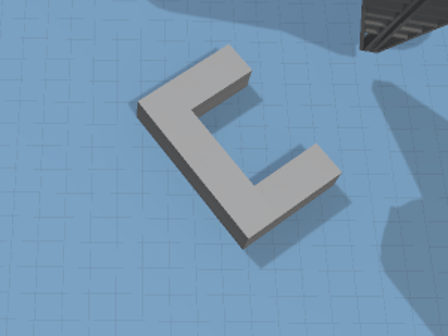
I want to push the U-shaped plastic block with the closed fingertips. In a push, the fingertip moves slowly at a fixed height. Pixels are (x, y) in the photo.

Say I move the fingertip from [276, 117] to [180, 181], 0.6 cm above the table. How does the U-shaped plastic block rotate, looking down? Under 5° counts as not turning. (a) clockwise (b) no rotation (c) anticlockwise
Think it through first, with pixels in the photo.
In the photo, it goes mostly left.
The center of mass is at [226, 149].
The push's line passes through the center of mass.
Pushing left, through the center of mass, slides it with almost no turn.
Answer: b
